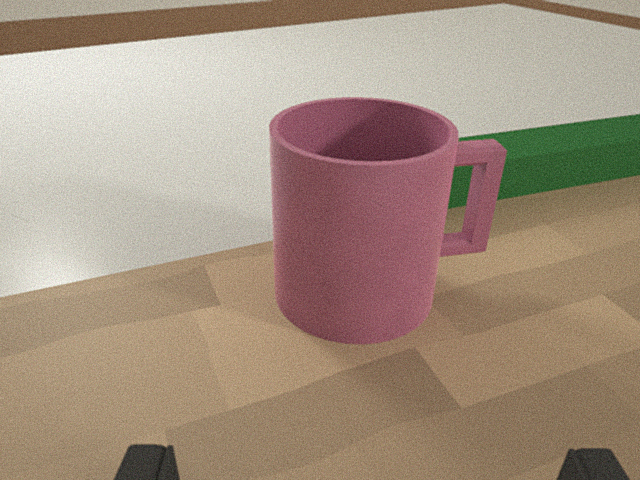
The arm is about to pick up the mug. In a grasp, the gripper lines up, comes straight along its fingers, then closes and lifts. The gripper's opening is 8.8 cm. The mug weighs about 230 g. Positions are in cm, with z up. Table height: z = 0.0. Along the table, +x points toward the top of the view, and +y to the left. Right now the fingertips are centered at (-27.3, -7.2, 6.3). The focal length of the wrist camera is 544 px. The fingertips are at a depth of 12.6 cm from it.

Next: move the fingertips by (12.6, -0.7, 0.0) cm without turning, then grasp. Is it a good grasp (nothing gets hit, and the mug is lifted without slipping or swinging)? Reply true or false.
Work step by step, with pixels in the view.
Open fingertips: (258, 206) and (464, 208)
Their height above the table: 6.3 cm
Way in: clear.
The fingers overlap it by 1.7 cm from their tips.
They meet a corner or a slope.
That's too steep for friction to hold.
Answer: false

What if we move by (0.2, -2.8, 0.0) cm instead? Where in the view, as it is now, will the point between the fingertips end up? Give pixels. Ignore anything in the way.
(486, 463)

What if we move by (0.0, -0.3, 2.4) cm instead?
(390, 396)
